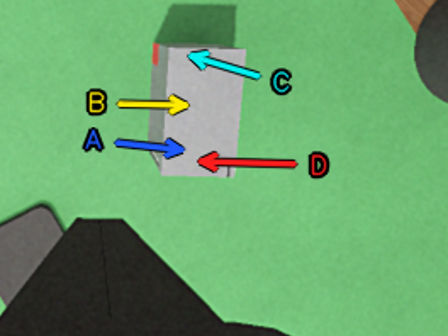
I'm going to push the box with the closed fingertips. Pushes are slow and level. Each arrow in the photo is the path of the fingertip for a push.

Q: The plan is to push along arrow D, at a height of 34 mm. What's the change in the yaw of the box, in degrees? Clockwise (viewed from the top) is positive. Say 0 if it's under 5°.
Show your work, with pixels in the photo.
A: The push goes from (294, 164) to (201, 161).
In the photo, it goes mostly left.
The center of mass is at (190, 105).
The push's line passes below the center of mass.
Pushing left, below the center of mass, turns it clockwise.
Answer: 26
